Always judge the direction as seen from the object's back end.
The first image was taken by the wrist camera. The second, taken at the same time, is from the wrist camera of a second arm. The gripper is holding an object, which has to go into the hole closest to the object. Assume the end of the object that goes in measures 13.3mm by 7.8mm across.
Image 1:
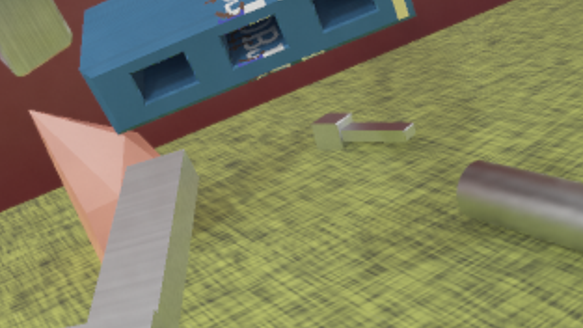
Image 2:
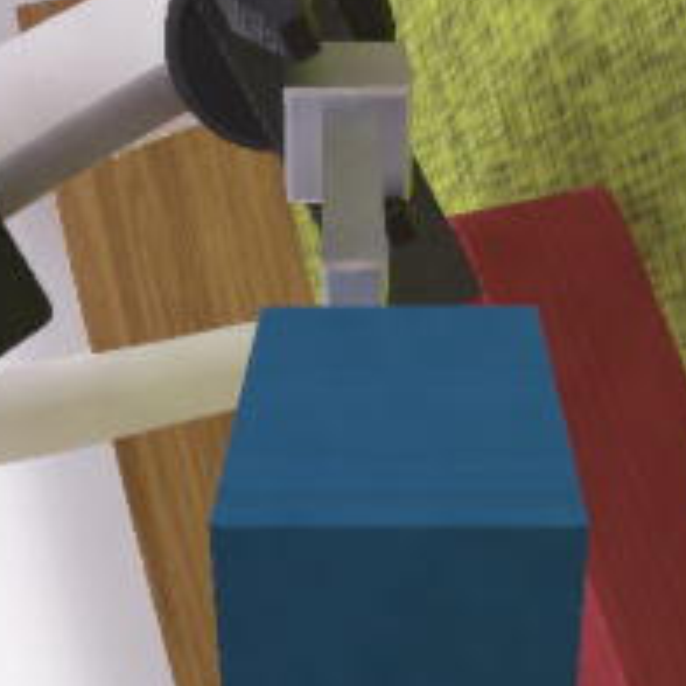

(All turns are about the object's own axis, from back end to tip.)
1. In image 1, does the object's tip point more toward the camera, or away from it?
away

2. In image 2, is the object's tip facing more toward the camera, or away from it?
toward

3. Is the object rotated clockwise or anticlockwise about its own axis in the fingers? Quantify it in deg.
27° anticlockwise
